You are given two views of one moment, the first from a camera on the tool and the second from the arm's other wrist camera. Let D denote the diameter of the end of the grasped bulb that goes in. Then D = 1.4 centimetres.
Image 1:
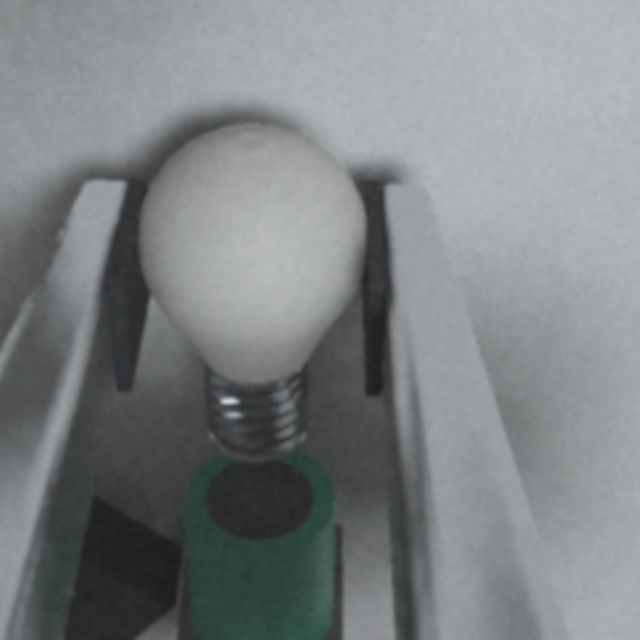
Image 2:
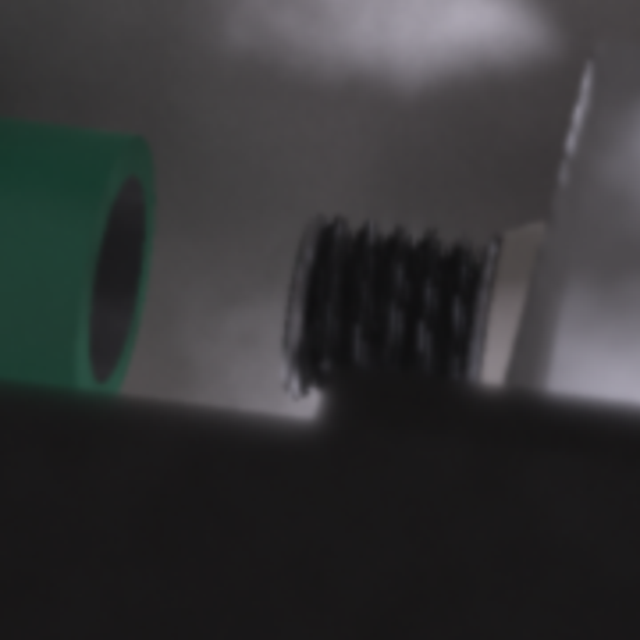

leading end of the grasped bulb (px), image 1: (257, 427)
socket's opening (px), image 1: (259, 497)
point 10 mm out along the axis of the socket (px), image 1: (258, 443)
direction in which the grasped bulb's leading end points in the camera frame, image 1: [0.01, 0.87, 0.50]
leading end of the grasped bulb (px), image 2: (300, 304)
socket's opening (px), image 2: (118, 279)
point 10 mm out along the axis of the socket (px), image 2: (256, 297)
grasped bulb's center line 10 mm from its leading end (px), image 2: (437, 322)
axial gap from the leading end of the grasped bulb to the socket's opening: 13.2 mm
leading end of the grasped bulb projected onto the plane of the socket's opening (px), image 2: (117, 280)
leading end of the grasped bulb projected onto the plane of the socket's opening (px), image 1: (259, 498)
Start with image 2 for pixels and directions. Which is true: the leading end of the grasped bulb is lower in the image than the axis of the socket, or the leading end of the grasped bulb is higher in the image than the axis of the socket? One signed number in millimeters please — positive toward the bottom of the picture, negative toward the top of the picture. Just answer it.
0.1
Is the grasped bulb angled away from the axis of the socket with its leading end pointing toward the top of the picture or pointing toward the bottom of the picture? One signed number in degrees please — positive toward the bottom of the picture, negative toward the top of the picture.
0
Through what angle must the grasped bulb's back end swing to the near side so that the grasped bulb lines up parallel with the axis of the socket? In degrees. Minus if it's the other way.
0
